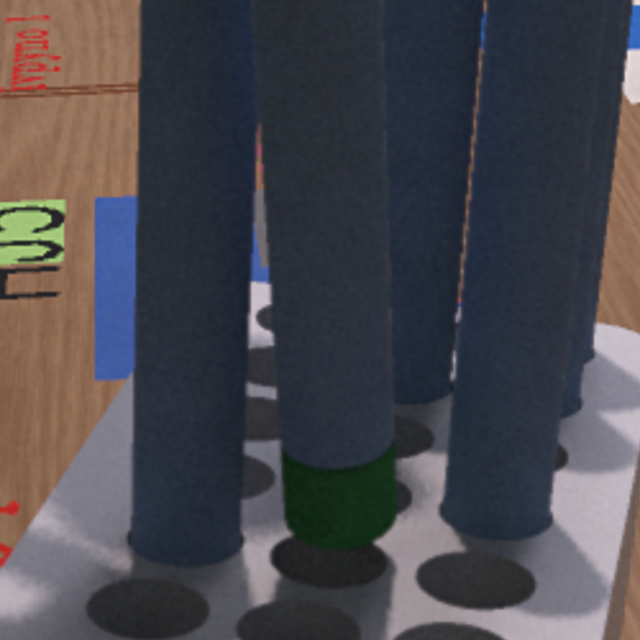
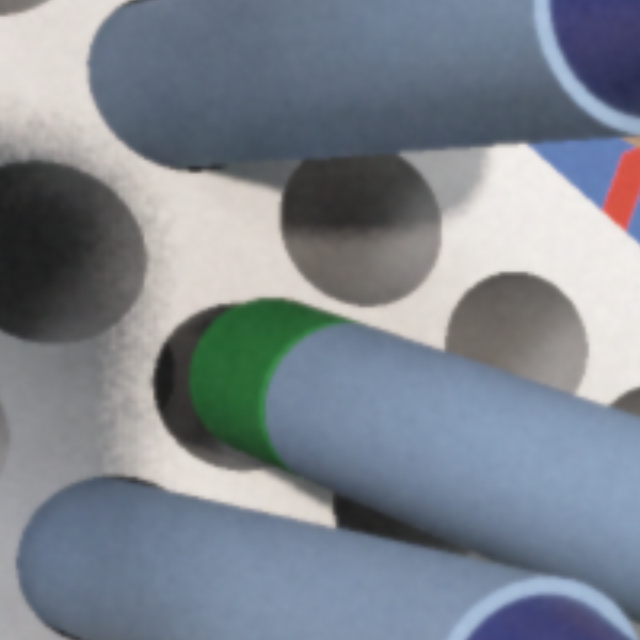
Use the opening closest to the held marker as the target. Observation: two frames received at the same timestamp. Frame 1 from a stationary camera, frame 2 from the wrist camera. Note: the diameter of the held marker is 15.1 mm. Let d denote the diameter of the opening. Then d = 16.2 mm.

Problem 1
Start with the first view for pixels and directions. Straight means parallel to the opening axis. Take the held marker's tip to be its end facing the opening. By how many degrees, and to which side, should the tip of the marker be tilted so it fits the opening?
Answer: 5° to the left
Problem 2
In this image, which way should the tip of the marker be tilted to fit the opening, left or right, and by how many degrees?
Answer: Left, 5 degrees
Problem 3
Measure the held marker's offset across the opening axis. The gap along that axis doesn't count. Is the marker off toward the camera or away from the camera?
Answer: away from the camera
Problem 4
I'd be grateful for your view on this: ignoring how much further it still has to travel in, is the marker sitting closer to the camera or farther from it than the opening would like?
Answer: farther
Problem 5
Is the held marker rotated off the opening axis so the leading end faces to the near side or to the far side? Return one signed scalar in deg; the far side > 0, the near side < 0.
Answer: 10
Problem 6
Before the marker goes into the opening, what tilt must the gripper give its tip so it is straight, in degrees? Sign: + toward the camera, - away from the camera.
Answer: +10°
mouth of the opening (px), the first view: (328, 559)
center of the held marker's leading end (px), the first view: (340, 520)
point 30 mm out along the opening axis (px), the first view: (341, 356)
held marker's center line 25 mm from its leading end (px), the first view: (333, 366)
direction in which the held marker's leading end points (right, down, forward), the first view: [0.07, 0.79, 0.61]
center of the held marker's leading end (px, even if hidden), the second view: (266, 374)
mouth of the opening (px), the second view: (243, 387)
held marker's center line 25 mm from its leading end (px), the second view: (415, 432)
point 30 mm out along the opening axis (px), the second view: (383, 404)
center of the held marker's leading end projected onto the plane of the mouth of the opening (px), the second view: (242, 372)
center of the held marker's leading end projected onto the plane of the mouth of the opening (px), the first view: (338, 557)
